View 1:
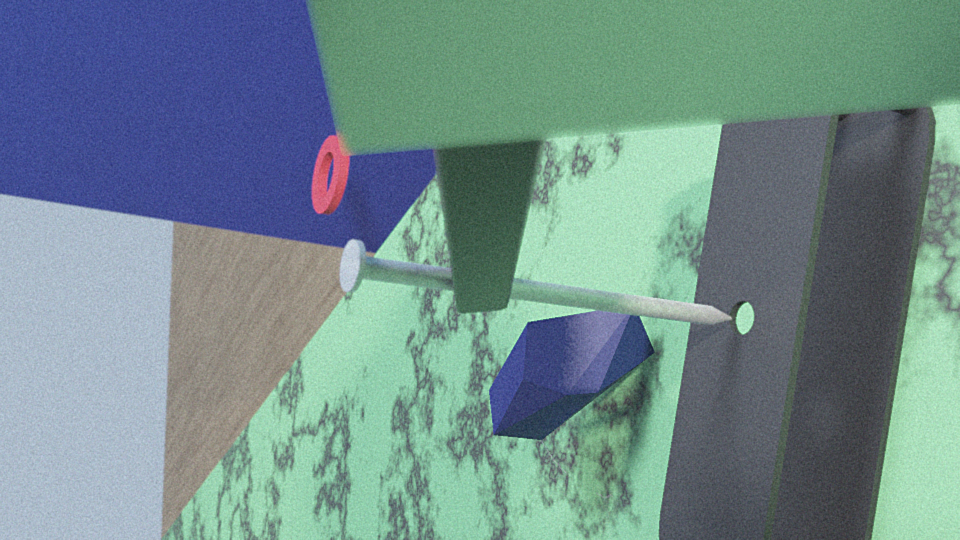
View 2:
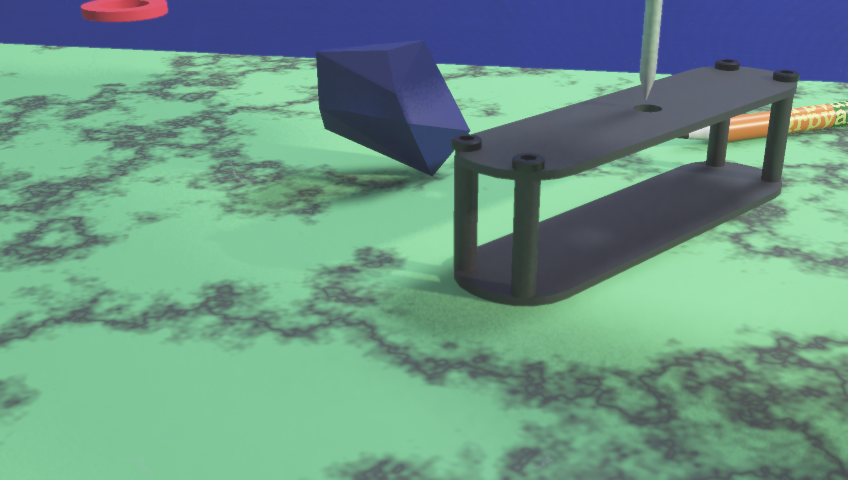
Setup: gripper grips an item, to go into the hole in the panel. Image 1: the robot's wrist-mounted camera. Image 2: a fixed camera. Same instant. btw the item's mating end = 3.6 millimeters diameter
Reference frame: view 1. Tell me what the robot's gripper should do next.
It's lined up and straight, so slide it straight in.
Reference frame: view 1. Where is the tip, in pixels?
[730, 318]
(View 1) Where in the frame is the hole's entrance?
[741, 317]
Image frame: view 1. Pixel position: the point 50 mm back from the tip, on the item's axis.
[502, 286]
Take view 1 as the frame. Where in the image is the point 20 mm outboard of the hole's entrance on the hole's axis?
[658, 305]
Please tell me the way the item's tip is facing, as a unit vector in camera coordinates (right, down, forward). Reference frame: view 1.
[0.87, 0.13, 0.48]
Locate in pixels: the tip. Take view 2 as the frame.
[645, 99]
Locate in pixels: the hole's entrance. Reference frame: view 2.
[647, 108]
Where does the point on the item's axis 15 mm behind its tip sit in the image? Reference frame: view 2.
[651, 33]
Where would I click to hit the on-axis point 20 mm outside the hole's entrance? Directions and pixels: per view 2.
[655, 19]
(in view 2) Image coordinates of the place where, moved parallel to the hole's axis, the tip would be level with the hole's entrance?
[644, 108]
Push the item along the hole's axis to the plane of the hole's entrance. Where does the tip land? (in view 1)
[738, 319]
